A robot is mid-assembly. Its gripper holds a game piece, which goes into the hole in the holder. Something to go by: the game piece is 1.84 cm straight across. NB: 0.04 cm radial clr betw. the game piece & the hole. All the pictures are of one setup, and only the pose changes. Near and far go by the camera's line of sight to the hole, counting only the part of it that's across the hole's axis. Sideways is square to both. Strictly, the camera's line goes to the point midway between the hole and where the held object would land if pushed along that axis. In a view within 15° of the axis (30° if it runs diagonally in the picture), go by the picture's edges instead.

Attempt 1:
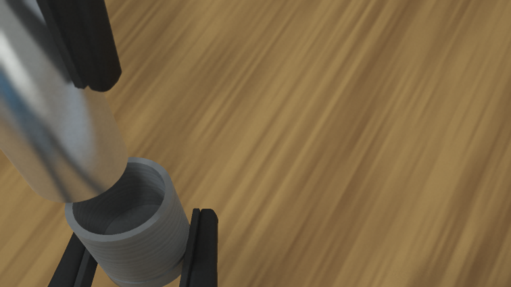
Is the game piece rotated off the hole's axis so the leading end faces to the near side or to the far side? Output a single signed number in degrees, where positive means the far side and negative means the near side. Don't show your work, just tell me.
6.8

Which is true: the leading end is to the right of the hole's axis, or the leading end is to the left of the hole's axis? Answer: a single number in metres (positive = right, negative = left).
-0.003
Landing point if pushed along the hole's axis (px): [102, 200]

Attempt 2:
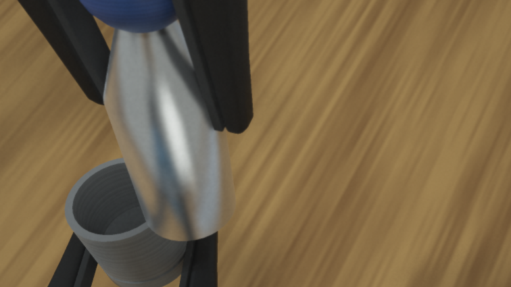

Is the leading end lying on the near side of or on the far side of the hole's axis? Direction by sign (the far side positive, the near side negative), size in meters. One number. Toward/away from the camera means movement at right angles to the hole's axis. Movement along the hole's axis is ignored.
-0.012

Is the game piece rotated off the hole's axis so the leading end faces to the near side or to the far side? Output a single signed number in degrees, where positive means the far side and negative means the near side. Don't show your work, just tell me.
-4.2

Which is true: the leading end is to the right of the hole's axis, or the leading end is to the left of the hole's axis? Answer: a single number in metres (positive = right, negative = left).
0.012
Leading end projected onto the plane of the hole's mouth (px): [193, 211]

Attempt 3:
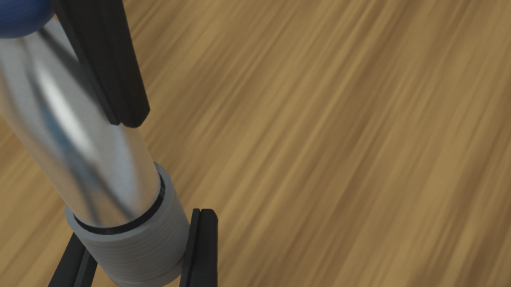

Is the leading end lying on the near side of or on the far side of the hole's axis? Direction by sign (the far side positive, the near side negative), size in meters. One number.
0.000

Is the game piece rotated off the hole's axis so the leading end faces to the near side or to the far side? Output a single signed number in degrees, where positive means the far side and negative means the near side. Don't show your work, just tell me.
0.0

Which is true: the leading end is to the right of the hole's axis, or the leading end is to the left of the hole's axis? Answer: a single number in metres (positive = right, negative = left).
0.000
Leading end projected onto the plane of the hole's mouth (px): [119, 196]

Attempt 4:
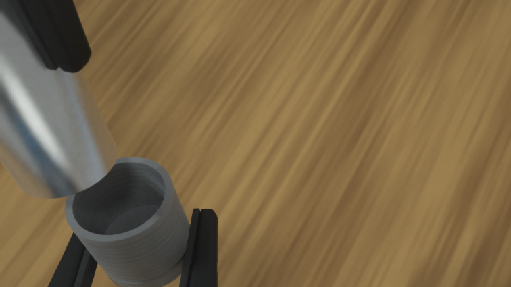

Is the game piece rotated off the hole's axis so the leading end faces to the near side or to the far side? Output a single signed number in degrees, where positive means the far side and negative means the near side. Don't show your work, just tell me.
-6.2

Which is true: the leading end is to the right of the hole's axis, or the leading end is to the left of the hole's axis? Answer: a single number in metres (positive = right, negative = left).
-0.005
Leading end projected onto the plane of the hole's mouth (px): [94, 202]

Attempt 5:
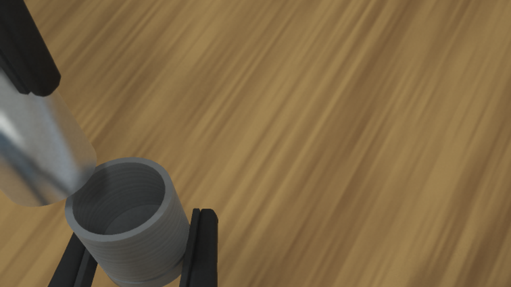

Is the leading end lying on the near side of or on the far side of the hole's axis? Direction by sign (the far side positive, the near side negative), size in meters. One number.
0.008

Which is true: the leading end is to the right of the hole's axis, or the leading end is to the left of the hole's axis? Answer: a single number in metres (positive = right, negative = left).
-0.008
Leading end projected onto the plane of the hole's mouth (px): [66, 191]

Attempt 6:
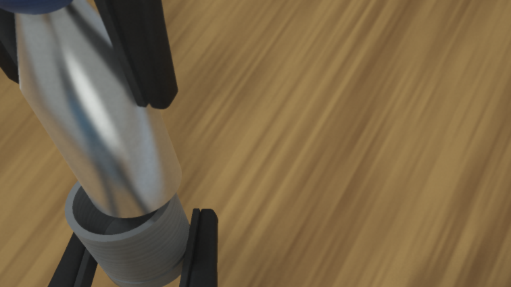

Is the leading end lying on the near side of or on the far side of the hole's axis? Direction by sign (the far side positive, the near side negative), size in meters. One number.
-0.003

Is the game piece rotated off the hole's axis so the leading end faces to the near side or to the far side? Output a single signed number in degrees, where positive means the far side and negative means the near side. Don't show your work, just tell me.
-0.6

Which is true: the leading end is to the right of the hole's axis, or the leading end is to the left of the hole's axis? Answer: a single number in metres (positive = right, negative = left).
0.004
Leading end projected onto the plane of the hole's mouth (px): [144, 196]

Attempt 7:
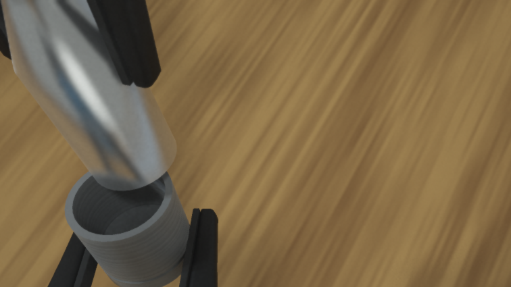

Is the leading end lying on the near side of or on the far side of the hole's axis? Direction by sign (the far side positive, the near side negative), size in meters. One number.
0.005

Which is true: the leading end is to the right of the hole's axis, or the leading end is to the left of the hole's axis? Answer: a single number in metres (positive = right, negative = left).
0.007
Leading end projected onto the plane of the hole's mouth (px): [141, 169]
